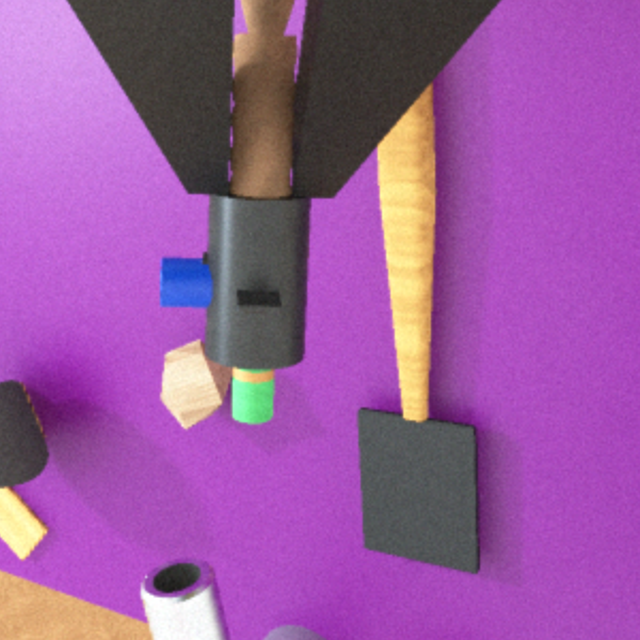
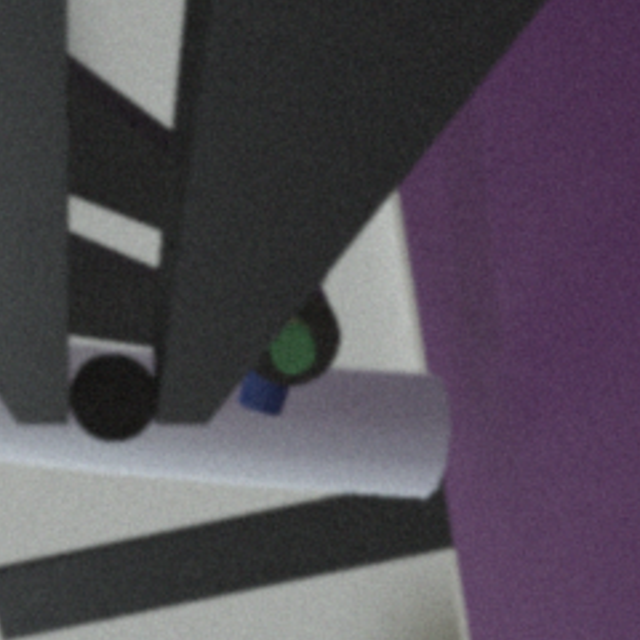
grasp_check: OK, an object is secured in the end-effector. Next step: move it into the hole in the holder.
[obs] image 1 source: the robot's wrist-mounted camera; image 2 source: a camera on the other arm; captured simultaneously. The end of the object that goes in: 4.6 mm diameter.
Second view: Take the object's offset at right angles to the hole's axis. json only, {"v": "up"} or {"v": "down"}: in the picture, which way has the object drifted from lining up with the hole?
{"v": "up"}
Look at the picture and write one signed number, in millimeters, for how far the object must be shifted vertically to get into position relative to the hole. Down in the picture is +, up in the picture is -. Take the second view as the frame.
+4 mm
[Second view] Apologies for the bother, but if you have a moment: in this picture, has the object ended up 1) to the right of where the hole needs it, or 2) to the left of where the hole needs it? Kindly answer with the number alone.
1
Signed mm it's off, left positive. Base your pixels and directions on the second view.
-20 mm
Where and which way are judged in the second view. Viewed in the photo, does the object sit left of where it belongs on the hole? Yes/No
No
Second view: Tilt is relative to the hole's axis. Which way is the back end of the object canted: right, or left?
It's canted right.
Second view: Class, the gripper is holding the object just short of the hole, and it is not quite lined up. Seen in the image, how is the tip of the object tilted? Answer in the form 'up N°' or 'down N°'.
down 12.3°
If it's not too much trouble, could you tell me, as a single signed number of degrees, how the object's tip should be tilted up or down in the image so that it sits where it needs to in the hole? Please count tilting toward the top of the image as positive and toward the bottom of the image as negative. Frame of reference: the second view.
+12.3°
